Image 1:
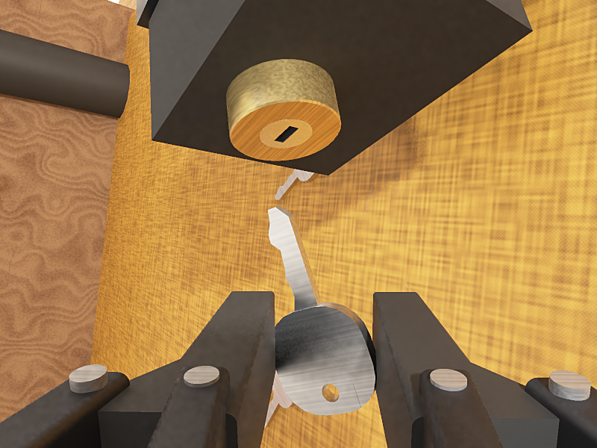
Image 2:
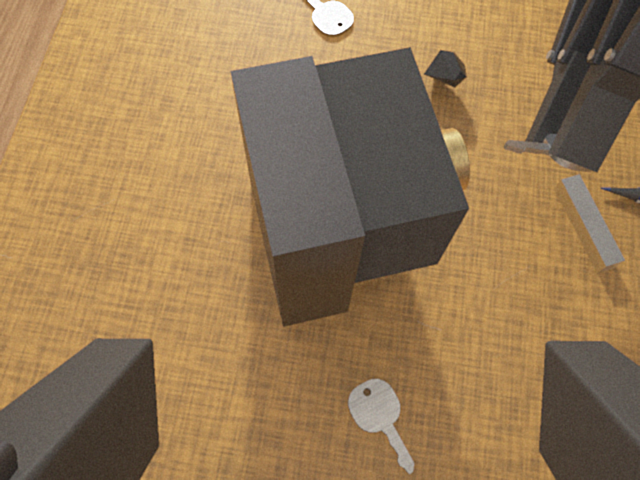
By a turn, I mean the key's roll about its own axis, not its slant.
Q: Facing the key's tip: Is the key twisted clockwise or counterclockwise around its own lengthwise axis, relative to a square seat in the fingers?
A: Clockwise
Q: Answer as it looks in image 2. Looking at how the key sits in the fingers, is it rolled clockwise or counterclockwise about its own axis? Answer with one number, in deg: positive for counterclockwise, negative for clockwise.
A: -25.4
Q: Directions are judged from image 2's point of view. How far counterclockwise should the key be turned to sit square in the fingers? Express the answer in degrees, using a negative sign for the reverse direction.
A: 25.4
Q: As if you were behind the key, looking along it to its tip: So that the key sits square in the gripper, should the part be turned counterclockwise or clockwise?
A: Clockwise
